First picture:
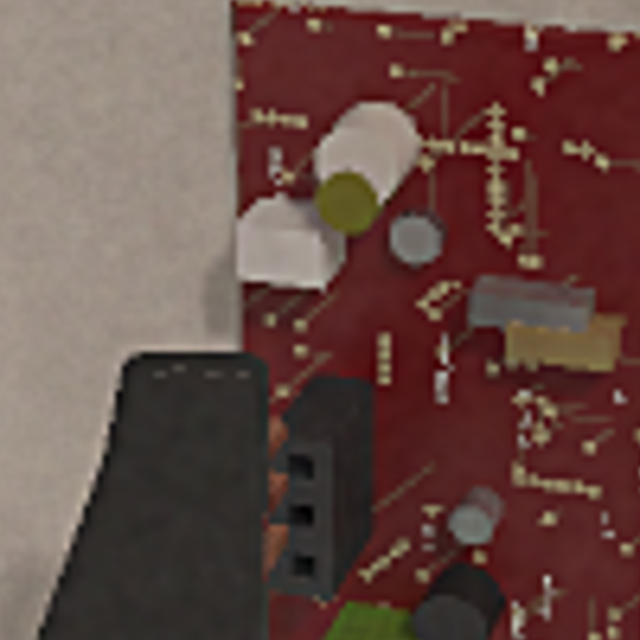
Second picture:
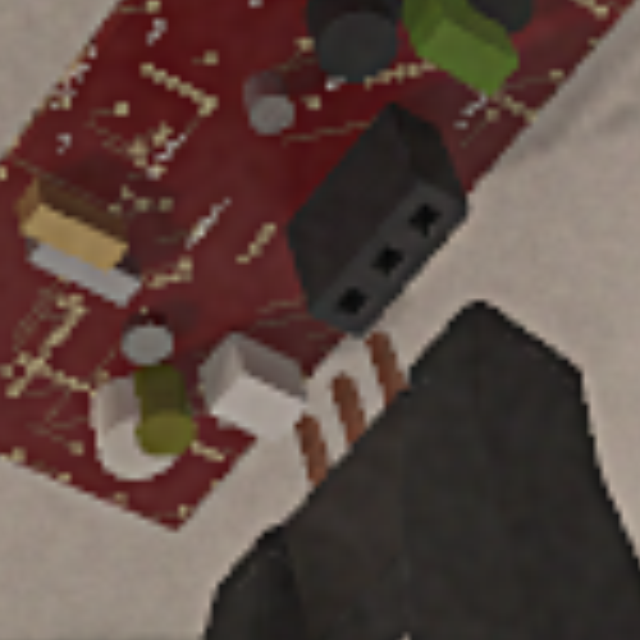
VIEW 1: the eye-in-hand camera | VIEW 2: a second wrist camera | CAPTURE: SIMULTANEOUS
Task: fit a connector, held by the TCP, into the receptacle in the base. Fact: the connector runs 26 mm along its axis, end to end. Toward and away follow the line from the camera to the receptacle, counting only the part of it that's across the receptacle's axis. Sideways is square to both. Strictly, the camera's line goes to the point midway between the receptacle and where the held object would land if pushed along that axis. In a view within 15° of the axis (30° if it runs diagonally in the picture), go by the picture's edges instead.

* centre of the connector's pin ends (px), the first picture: (279, 480)
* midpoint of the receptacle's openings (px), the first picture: (299, 518)
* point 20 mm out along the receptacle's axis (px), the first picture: (221, 633)
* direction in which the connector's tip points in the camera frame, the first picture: [0.38, -0.42, 0.82]
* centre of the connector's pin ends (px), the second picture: (341, 380)
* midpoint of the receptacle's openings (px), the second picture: (389, 262)
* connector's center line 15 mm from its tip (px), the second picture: (377, 495)
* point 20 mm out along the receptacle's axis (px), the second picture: (441, 409)
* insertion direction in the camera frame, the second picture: [-0.18, -0.59, 0.79]
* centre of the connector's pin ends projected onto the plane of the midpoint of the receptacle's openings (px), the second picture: (323, 324)
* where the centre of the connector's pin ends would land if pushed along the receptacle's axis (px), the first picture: (309, 438)
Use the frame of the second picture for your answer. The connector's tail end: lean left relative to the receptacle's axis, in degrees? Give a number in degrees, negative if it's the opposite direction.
0
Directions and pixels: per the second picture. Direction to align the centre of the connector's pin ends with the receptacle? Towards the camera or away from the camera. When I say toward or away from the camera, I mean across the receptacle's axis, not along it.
towards
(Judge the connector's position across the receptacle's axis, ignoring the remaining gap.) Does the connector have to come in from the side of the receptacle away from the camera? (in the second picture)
Yes
